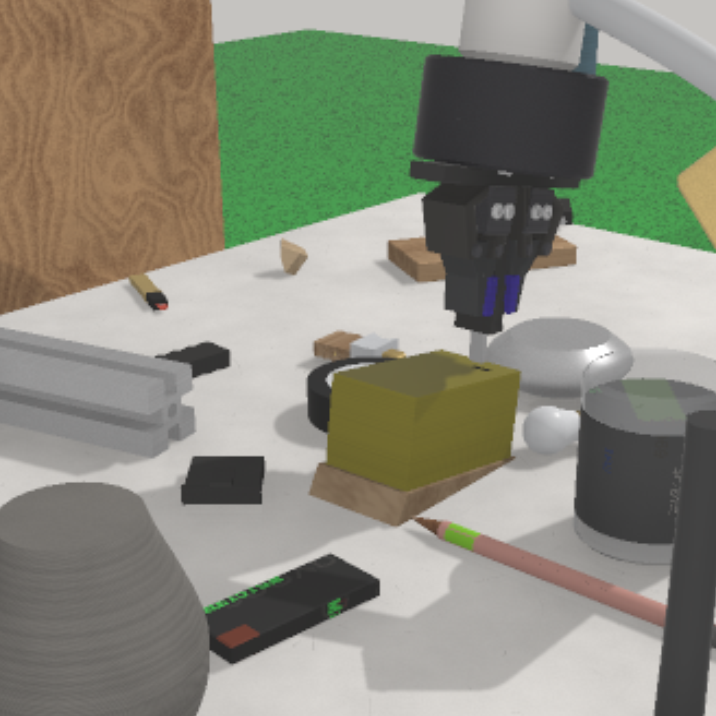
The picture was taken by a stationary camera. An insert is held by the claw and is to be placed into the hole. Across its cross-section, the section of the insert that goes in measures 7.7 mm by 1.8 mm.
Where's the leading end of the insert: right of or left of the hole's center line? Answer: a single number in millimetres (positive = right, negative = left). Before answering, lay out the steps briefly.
Leading end at (476, 361), hole at (480, 368)
Gap along the axis ≈ 2.3 mm
Pushed straight in, it lands at (475, 366)
Its miss has a component of 5.6 px left
Scale that way ≈ 2.57 px/mm
Offset = 5.6 / 2.57 = 2.2 mm
Answer: -2.2
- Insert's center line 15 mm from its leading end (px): (478, 324)
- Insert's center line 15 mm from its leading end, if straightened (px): (480, 323)
